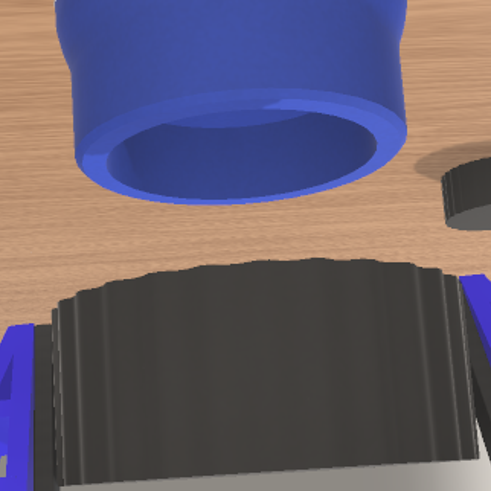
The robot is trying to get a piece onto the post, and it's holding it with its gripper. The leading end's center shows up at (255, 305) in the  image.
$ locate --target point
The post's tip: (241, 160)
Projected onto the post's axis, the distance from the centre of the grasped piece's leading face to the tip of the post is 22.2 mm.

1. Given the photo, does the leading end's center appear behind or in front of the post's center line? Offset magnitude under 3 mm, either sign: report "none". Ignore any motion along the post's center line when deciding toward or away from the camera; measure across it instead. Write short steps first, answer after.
Leading end at (255, 305), post at (241, 160)
Gap along the axis ≈ 22.2 mm
Pushed straight on, it lands at (243, 141)
Its miss has a component of 18.5 px toward the viewer
Scale that way ≈ 2.42 px/mm
Offset = 18.5 / 2.42 = 7.6 mm
Answer: in front

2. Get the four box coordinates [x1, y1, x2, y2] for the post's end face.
[82, 98, 400, 205]

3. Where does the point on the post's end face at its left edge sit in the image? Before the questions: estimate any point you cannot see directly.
(85, 172)

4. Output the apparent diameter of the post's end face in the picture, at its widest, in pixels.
318 px

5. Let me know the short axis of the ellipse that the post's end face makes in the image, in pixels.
103 px

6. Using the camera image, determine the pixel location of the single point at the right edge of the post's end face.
(399, 148)

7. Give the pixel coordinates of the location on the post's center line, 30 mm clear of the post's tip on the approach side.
(256, 372)

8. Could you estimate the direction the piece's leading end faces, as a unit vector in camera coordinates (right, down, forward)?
[-0.06, -0.99, 0.16]

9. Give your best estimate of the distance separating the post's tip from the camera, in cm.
13.7 cm

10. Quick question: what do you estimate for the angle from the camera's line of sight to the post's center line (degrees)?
72°

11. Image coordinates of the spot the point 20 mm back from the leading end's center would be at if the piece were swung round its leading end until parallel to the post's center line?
(267, 461)
